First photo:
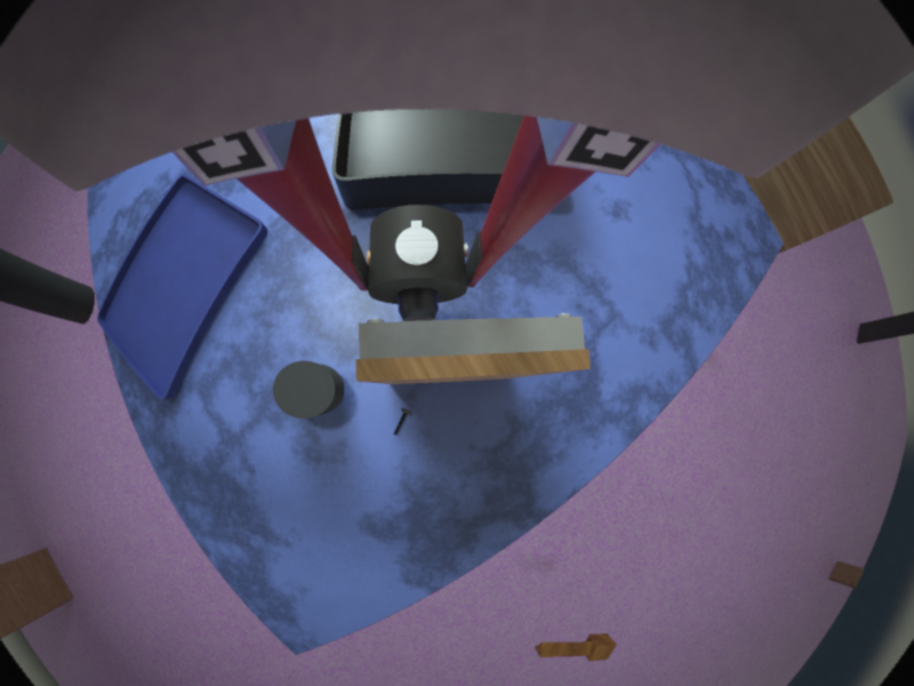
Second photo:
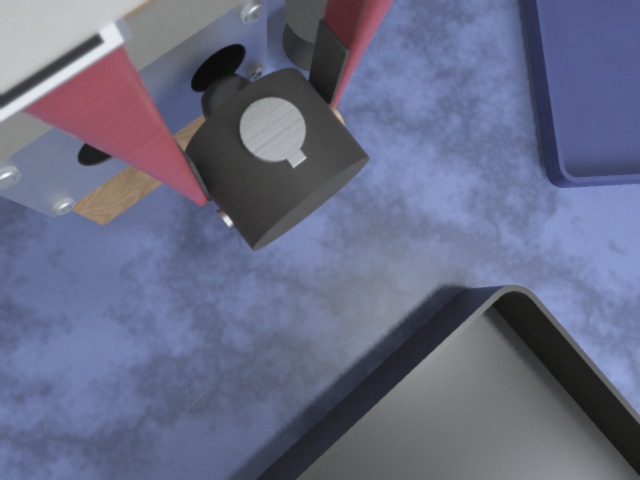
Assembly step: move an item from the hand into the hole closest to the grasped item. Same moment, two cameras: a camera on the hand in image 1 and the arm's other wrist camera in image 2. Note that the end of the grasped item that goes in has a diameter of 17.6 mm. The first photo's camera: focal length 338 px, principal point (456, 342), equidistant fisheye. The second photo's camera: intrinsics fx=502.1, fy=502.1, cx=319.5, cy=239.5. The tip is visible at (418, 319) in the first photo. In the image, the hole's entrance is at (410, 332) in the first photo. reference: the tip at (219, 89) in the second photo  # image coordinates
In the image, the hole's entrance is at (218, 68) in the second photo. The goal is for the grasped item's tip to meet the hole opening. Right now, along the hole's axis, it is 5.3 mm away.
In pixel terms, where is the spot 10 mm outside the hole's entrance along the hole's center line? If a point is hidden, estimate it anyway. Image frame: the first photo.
(409, 309)
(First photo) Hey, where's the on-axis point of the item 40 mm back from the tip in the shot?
(416, 235)
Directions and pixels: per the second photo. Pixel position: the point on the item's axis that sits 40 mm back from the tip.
(303, 195)
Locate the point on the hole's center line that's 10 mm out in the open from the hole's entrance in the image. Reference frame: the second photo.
(239, 95)
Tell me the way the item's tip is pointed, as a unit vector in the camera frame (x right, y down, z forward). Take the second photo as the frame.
[-0.62, -0.78, 0.04]
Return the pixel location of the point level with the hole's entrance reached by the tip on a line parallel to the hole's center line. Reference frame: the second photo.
(208, 75)
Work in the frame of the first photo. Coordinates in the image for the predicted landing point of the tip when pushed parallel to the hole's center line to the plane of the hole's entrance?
(419, 331)
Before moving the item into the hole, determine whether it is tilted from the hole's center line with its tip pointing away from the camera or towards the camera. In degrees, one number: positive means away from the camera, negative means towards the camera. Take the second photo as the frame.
0
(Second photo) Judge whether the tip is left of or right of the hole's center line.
Left
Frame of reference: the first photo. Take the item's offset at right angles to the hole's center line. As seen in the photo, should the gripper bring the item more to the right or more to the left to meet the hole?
It should bring it more to the left.
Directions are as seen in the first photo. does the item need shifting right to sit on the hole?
no
